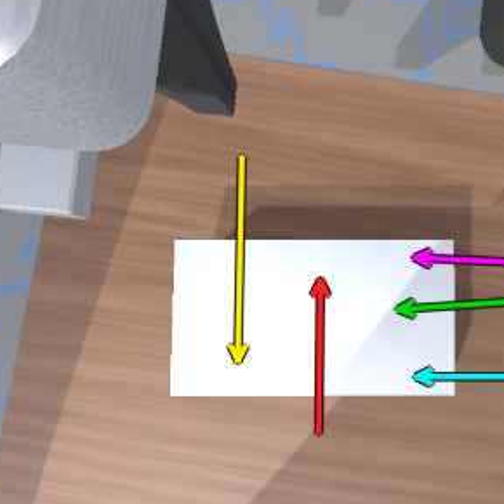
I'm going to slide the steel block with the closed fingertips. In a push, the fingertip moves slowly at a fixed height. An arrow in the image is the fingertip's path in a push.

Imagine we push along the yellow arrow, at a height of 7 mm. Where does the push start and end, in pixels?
From (242, 157) to (237, 360)

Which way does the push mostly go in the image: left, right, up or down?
down

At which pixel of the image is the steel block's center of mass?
(321, 316)

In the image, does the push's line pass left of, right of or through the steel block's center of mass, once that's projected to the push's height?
Left of it

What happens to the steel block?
It slides, and turns counterclockwise by about 45° (seen from above).
